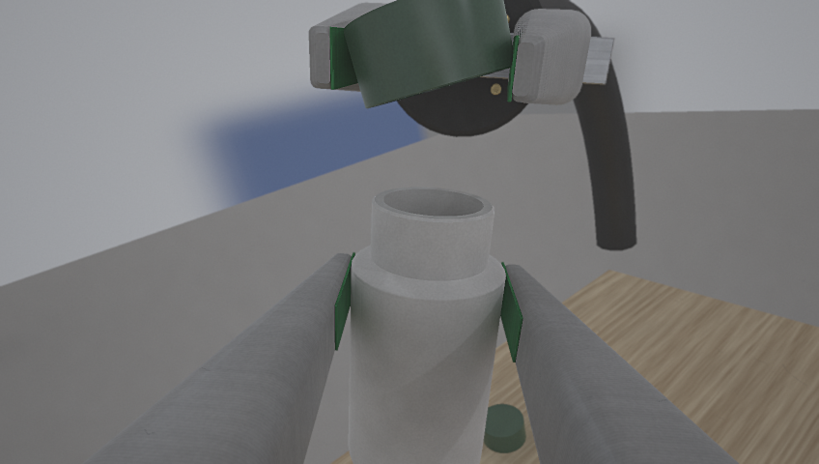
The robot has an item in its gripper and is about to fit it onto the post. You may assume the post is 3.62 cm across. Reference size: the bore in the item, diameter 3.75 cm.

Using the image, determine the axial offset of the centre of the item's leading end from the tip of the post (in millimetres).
32.0

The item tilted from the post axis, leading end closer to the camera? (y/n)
yes

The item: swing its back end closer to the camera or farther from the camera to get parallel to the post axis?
closer

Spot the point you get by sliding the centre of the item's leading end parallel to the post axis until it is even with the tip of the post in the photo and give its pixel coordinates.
[430, 204]

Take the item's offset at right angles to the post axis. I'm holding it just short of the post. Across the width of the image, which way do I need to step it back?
To the right.

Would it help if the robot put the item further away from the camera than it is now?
Yes

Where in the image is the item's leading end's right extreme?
[515, 66]

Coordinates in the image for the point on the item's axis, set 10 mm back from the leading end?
[429, 49]

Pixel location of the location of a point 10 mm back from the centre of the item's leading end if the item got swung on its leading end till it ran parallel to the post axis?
[442, 47]

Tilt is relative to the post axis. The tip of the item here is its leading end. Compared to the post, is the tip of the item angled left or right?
Right.

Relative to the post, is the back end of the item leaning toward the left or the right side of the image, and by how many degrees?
Toward the left side, 19 degrees

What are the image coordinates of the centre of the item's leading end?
[439, 88]

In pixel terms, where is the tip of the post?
[433, 201]

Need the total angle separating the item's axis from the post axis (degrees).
19
